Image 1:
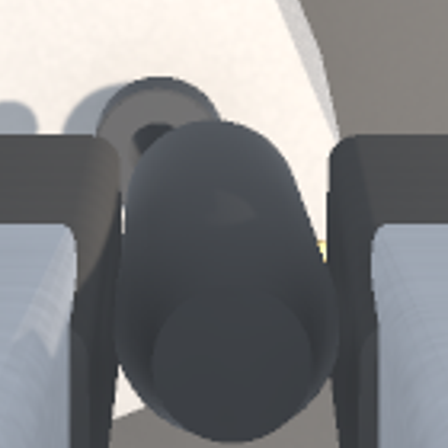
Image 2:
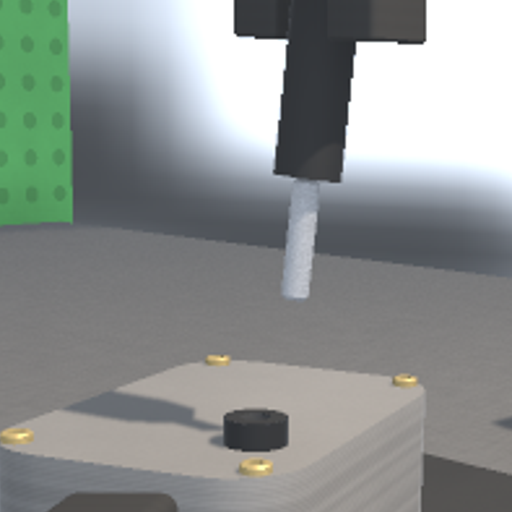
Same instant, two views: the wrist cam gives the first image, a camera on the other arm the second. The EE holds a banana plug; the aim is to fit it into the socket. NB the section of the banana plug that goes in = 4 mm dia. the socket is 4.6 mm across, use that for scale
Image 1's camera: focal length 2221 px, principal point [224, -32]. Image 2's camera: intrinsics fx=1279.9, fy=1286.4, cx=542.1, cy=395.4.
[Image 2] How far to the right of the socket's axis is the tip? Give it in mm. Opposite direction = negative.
5.5
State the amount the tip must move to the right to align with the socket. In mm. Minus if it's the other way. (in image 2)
-5.5
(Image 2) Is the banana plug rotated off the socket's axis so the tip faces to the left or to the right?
left
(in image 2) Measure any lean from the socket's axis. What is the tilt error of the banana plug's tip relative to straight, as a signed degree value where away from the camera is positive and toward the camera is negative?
-2.7°
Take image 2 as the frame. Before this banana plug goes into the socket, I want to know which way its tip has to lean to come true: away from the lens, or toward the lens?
Away from the lens
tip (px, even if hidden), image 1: [206, 159]
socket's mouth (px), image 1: [158, 152]
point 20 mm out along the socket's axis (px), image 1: [149, 226]
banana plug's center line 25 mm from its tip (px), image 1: [215, 226]
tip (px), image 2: [294, 299]
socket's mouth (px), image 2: [256, 416]
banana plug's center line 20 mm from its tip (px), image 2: [308, 165]
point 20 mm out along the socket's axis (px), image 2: [257, 285]
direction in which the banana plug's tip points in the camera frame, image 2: [-0.14, 0.98, 0.16]
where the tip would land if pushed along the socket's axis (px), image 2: [292, 416]
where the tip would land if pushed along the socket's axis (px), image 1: [208, 99]
